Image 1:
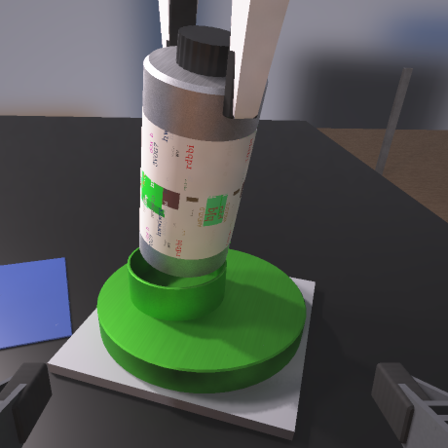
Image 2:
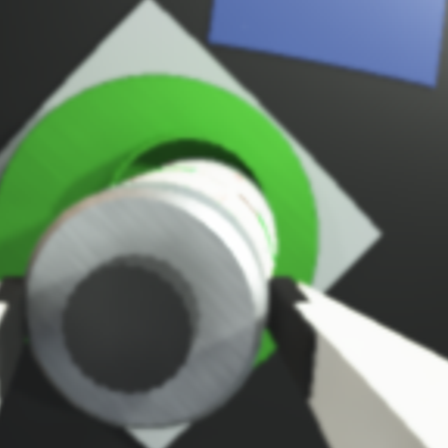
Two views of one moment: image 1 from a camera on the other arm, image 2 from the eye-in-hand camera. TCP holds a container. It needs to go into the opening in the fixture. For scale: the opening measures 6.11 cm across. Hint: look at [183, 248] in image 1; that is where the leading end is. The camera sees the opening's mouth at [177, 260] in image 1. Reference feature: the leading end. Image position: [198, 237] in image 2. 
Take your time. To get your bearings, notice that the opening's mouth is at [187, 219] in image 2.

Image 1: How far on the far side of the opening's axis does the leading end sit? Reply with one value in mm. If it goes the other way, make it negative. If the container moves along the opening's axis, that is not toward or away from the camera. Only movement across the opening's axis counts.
+5.5

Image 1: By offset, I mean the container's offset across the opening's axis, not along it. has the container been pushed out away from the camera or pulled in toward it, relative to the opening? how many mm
pushed out away from the camera, 5.5 mm

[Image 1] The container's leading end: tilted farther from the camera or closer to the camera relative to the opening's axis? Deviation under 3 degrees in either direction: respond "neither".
farther

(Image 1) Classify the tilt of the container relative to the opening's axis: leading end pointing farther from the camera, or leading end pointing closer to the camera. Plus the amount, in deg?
farther, 12 degrees

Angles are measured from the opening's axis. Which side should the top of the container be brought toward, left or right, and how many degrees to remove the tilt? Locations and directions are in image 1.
Left, 5°

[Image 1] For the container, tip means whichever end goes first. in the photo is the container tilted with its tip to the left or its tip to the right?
left

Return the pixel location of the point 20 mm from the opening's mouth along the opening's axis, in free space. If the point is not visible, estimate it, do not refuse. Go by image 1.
[177, 232]

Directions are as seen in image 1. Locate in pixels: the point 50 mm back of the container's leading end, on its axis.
[192, 181]

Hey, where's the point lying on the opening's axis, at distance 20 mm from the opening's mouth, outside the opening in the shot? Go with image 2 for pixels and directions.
[192, 227]

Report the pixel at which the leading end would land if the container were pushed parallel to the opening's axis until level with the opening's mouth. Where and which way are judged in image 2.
[196, 234]

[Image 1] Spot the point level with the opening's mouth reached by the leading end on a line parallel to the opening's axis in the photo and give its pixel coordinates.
[183, 256]
